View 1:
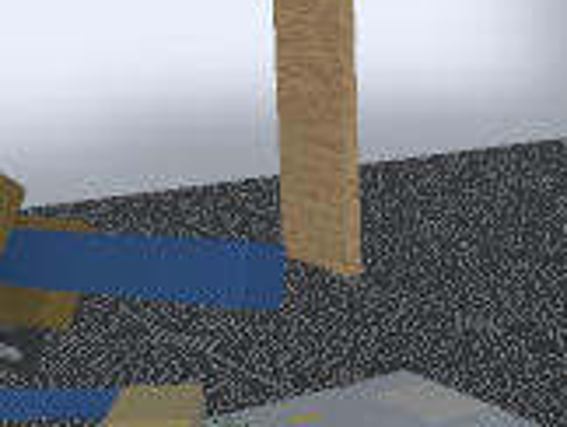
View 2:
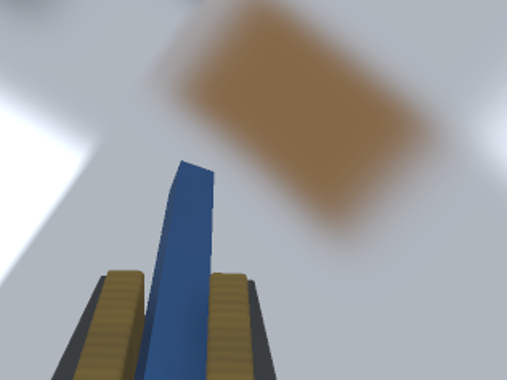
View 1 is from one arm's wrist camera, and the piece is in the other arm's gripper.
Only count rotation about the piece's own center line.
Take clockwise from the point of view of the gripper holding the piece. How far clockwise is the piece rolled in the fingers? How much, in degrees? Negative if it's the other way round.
19
